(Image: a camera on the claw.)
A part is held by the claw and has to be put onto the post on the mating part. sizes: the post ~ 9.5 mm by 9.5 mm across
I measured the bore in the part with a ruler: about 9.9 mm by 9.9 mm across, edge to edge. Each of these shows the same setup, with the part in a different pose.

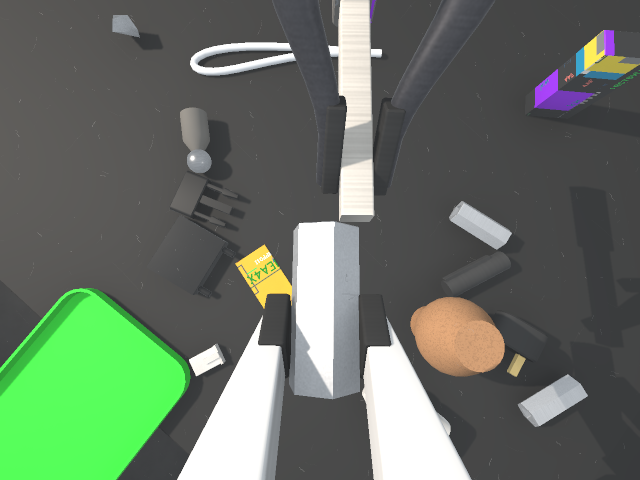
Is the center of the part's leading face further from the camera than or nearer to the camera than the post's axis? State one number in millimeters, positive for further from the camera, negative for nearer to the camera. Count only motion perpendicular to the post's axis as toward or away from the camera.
3.5
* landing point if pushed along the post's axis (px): (325, 221)

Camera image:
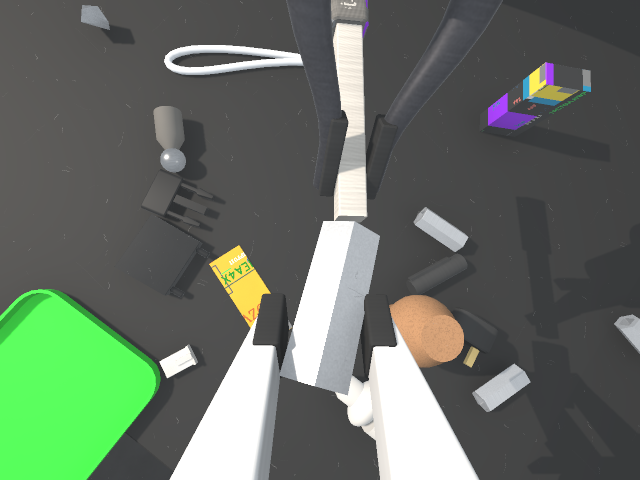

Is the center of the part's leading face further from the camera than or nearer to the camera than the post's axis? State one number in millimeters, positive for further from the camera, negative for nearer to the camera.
-1.3
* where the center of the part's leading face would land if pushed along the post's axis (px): (348, 218)

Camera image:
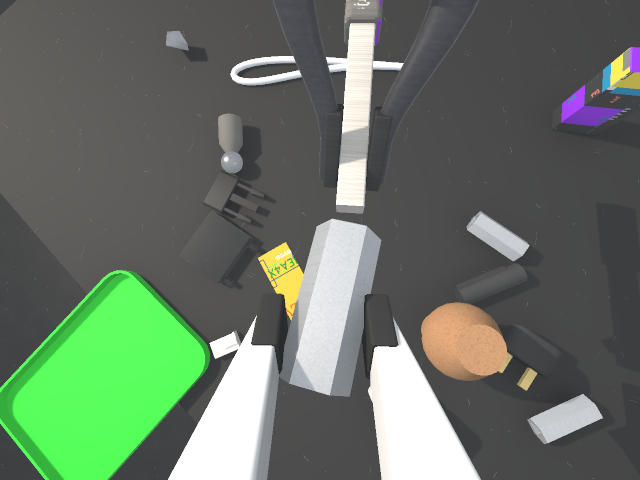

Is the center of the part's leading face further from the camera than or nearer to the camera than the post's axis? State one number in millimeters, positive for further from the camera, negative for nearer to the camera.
-6.7
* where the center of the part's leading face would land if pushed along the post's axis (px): (350, 203)

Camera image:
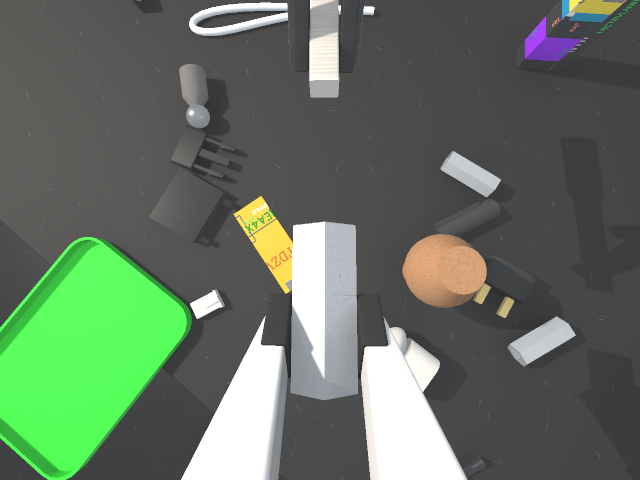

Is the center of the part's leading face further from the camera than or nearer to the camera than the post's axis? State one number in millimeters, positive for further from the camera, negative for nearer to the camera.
-0.1
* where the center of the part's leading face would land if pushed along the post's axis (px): (324, 89)

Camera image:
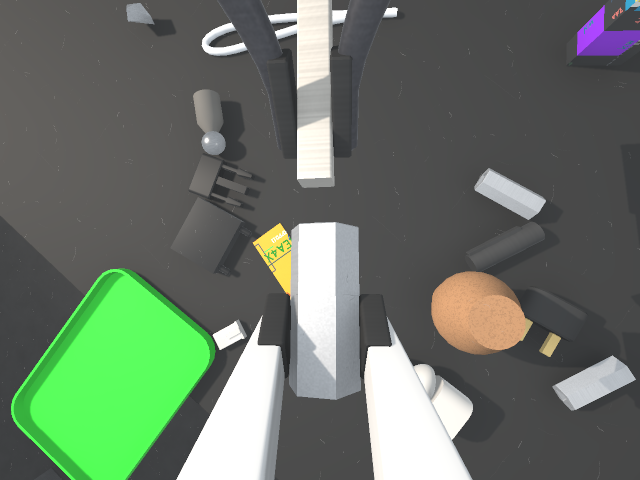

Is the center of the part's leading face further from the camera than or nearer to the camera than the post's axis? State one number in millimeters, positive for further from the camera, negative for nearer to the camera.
9.6
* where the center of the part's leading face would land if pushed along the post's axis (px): (323, 191)

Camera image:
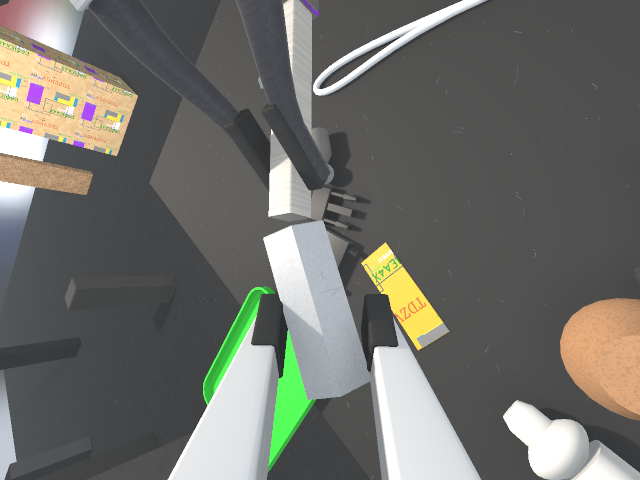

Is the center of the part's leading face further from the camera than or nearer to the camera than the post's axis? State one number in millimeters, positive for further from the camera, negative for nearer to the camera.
1.8
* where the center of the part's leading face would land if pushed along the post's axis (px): (294, 218)

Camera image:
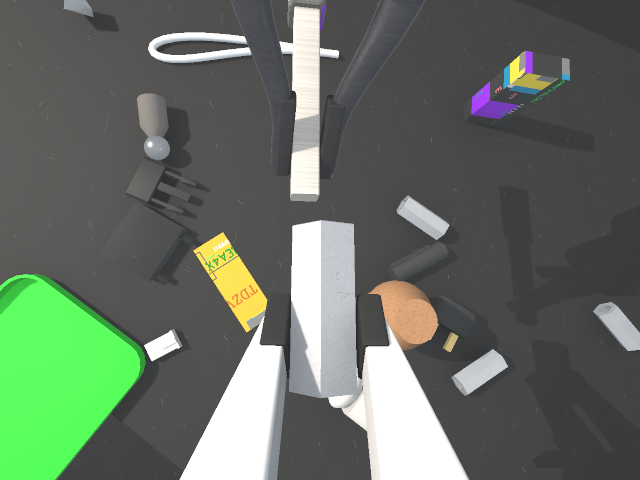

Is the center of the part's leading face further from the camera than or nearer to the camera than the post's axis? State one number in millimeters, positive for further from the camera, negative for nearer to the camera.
-9.6
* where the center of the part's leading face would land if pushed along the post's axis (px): (324, 189)

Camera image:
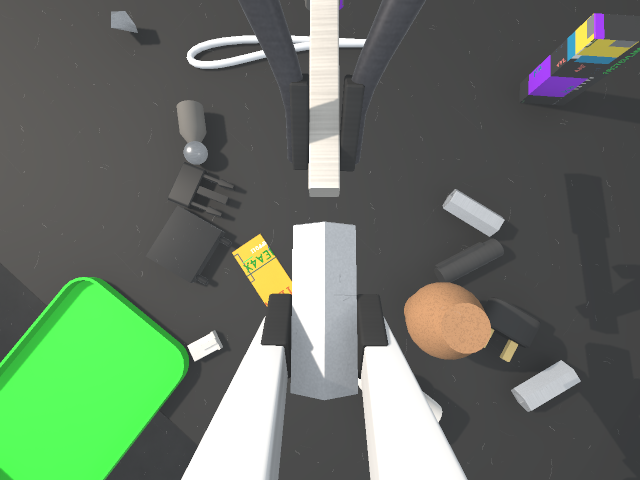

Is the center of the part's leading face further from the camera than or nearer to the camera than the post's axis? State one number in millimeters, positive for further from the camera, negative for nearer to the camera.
0.0
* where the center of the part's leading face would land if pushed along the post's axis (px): (324, 192)
